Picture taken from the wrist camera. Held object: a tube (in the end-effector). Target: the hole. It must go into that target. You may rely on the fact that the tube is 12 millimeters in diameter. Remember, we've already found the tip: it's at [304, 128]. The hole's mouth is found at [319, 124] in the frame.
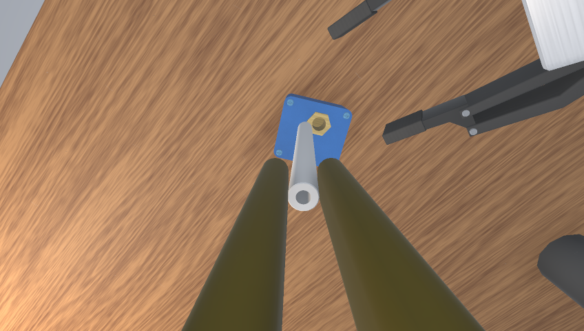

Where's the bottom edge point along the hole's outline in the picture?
[318, 130]

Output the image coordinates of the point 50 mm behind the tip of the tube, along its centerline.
[304, 143]

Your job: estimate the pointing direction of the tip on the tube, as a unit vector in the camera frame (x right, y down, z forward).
[0.05, -0.33, 0.94]

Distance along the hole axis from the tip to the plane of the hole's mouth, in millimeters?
Unclear when looking along the axis: about 12 to 37 mm. A side view would help.

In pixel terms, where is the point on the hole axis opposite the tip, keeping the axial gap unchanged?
[321, 128]

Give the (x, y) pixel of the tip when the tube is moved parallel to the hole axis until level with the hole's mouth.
[304, 124]

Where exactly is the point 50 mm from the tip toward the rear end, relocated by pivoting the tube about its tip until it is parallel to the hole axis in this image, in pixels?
[307, 143]

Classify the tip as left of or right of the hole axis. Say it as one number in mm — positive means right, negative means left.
-13.7

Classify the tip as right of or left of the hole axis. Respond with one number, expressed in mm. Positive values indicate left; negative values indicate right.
13.7

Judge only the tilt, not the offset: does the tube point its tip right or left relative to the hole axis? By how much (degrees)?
right, 2 degrees

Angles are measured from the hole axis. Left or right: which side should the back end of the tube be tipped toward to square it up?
Right
